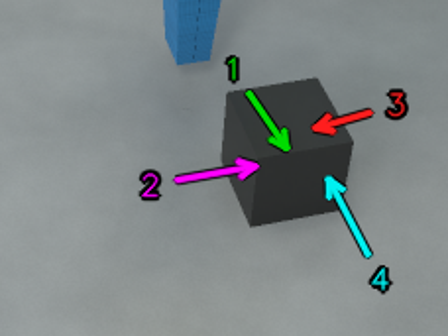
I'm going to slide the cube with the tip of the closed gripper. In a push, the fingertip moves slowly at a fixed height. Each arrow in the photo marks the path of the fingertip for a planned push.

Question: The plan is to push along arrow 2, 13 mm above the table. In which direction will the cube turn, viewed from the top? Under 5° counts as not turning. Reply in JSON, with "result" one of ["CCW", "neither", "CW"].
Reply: {"result": "neither"}
